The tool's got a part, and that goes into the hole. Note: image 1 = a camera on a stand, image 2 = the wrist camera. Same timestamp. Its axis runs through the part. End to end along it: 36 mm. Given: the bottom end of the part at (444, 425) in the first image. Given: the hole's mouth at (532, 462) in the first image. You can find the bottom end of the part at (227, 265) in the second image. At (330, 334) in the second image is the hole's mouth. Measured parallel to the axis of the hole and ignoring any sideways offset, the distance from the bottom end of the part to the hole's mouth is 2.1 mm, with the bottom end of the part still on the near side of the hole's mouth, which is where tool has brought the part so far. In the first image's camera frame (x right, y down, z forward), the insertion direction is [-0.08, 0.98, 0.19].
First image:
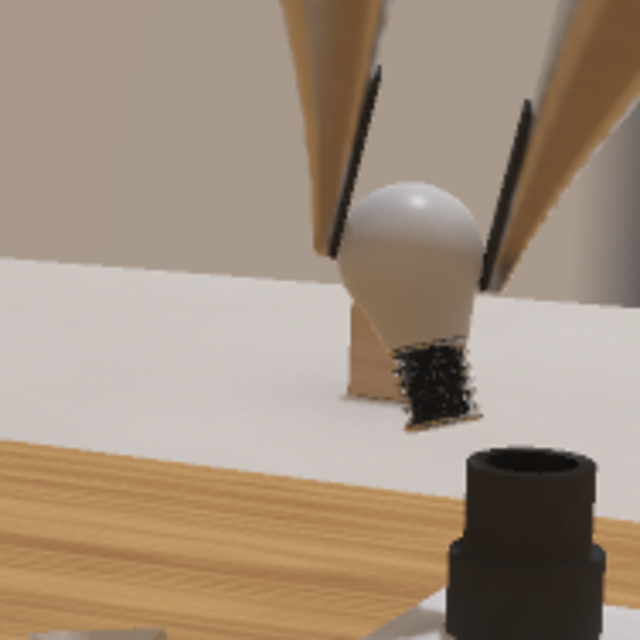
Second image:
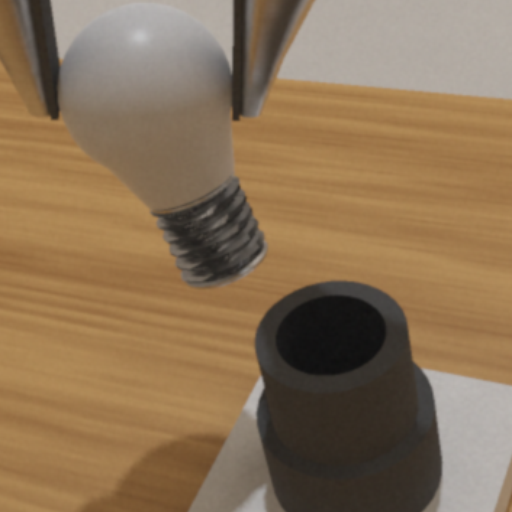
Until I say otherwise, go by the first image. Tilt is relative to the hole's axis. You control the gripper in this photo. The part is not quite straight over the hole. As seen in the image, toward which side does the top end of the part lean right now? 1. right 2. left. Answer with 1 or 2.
2
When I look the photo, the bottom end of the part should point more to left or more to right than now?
left
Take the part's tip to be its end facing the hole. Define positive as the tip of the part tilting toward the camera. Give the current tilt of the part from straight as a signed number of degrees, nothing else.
16
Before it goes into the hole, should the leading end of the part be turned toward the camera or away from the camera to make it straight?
away
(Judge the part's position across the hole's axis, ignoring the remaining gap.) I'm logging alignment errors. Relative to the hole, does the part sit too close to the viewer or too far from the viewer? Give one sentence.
It sits too far from the viewer.
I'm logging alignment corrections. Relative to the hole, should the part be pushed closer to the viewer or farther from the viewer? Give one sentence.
It should be pushed closer to the viewer.
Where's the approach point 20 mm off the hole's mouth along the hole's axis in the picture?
(539, 325)
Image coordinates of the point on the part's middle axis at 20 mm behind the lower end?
(417, 290)
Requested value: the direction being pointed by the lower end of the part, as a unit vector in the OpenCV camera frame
[0.20, 0.98, -0.03]
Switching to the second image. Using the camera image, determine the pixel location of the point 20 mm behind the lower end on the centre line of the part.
(163, 128)
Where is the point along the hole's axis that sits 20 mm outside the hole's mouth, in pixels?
(306, 206)
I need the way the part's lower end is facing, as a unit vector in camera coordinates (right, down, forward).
[0.39, 0.87, 0.31]
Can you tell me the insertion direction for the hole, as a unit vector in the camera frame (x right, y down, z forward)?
[0.18, 0.79, 0.59]
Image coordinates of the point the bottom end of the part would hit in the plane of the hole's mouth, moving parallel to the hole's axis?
(230, 277)
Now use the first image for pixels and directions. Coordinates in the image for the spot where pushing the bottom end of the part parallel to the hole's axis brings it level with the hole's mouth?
(443, 439)
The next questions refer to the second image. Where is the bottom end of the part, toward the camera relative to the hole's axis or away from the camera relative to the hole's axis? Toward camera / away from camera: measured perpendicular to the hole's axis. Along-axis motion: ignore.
away
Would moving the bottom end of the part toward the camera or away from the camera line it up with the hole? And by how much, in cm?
toward, 1.36 cm
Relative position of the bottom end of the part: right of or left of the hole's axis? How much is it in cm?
left, 1.05 cm
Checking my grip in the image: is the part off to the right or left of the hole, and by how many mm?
Left, 10.5 mm
